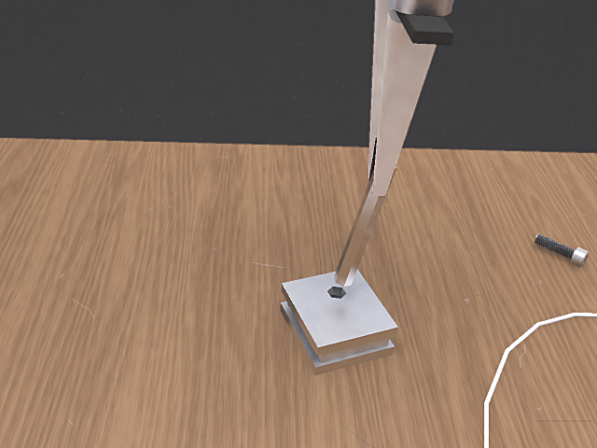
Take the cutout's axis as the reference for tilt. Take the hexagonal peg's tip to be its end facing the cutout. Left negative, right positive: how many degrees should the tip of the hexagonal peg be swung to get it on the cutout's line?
12°

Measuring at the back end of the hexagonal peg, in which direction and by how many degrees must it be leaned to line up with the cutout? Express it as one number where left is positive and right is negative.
+12°

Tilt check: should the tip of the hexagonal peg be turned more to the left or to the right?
right

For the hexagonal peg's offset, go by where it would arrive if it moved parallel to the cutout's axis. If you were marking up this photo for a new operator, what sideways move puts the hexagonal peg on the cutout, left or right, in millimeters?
Left, 2.6 mm

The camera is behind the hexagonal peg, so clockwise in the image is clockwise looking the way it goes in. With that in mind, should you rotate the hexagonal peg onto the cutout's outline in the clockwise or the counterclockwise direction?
Rotate it in the counterclockwise direction.

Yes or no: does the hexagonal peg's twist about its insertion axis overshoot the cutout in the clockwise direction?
Yes

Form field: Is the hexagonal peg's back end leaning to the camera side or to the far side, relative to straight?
The back end leans 7° to the far side.

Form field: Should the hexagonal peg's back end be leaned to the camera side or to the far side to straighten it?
The back end should be leaned 7° to the camera side.

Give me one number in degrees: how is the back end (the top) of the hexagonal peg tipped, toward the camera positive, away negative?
-7°

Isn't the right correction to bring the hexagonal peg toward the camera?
No

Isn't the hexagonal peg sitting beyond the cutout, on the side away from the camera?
No
